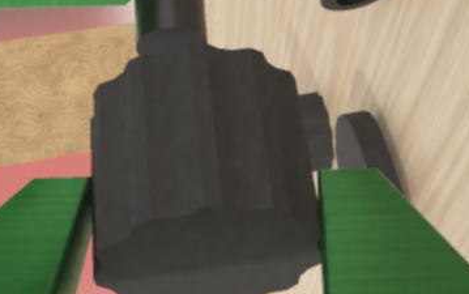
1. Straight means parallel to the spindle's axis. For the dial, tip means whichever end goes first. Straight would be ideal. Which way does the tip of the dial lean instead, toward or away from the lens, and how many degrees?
Away from the lens, 7°

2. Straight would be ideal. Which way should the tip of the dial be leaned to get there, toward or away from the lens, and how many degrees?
Toward the lens, 7°

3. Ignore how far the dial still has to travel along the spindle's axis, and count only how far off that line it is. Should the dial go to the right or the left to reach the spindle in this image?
The left

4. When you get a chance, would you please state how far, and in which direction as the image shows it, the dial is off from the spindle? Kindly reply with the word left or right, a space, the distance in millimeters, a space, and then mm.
right 2.2 mm
